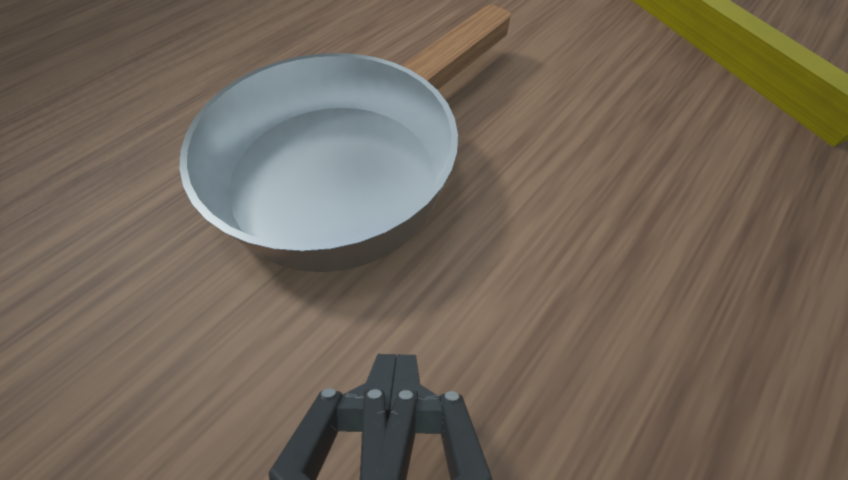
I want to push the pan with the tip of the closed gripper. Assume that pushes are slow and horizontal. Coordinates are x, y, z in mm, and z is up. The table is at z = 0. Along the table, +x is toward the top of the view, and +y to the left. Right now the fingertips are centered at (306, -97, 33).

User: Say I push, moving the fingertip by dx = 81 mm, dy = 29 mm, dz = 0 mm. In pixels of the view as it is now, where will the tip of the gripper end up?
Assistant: (344, 203)

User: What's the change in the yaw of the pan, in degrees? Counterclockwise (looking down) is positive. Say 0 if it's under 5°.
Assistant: 0

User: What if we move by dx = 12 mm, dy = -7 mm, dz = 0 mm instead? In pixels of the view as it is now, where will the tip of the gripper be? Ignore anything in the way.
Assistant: (415, 334)

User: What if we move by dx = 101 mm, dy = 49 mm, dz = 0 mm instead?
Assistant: (310, 172)
